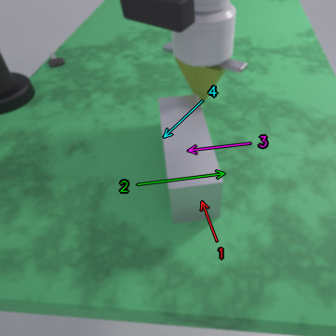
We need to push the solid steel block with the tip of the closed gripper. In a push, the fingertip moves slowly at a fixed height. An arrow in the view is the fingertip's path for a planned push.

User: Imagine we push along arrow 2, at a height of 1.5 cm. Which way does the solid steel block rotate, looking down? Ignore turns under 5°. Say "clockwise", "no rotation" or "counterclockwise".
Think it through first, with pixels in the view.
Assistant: The push goes from (137, 184) to (224, 173).
In the view, it goes mostly right.
The center of mass is at (186, 152). Projected to the push's height, it's at (187, 160).
The push's line passes below the center of mass.
Pushing right, below the center of mass, turns it counterclockwise.
Answer: counterclockwise
